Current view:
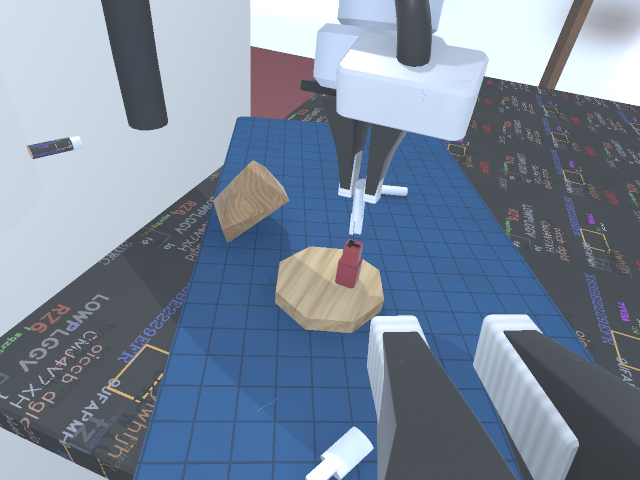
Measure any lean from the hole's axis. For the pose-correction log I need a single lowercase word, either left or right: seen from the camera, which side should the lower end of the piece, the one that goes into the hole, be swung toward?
left
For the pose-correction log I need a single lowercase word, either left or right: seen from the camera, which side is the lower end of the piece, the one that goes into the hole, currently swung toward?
right
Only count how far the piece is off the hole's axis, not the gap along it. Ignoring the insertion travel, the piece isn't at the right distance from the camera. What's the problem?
It's too far from the camera.
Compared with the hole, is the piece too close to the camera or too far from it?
Too far
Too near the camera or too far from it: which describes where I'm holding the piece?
Too far from it.
